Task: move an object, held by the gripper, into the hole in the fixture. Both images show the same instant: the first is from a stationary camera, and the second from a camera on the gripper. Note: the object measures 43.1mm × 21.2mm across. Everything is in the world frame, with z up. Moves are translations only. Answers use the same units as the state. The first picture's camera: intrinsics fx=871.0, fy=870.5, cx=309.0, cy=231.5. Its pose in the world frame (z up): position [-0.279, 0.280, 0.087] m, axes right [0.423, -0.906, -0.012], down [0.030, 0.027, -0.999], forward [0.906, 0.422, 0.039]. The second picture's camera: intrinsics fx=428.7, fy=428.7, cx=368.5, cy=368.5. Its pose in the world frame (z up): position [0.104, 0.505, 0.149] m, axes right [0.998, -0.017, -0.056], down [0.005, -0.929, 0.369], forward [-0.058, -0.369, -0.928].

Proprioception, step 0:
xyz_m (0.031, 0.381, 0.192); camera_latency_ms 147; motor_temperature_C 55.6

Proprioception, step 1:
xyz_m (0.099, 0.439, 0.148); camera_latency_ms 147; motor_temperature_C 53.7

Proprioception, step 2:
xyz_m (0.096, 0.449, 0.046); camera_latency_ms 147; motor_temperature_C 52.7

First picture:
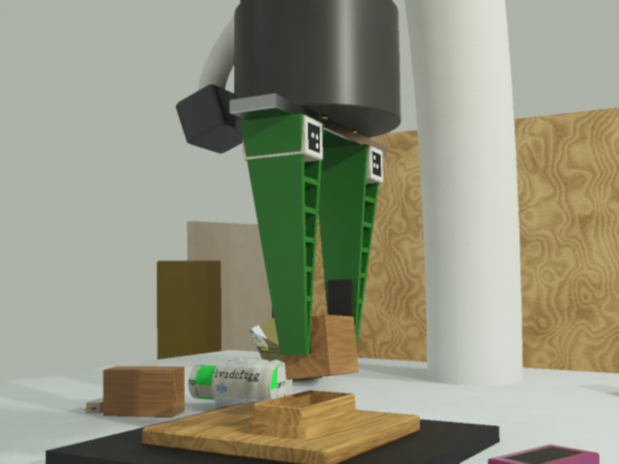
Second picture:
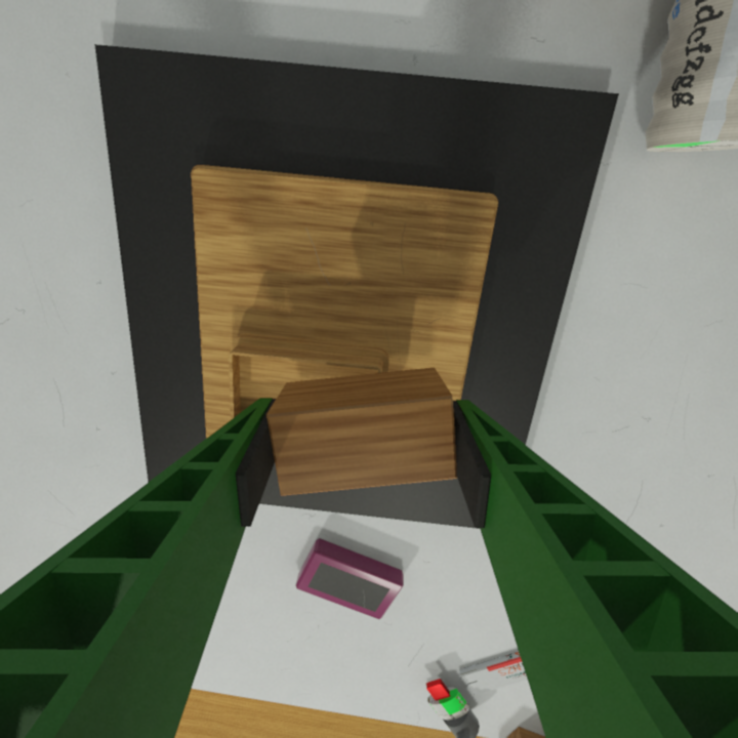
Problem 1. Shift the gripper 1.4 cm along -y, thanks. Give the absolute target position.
(0.096, 0.435, 0.046)

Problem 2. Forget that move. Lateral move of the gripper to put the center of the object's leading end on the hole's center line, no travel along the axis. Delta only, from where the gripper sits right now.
(-0.020, 0.000, 0.000)

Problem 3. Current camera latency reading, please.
147 ms

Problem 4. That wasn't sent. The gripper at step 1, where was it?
(0.099, 0.439, 0.148)
